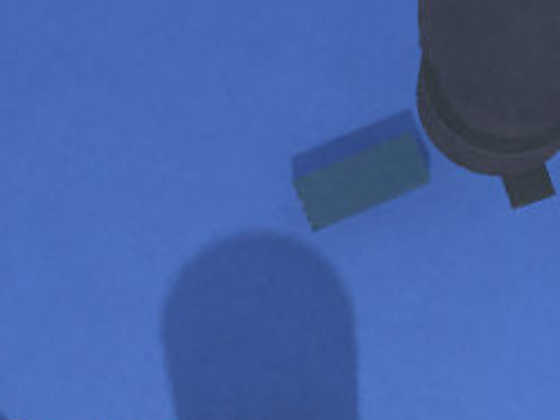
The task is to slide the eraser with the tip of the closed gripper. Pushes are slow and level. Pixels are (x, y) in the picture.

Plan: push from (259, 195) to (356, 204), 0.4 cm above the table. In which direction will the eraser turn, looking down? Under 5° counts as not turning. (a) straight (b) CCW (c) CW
b
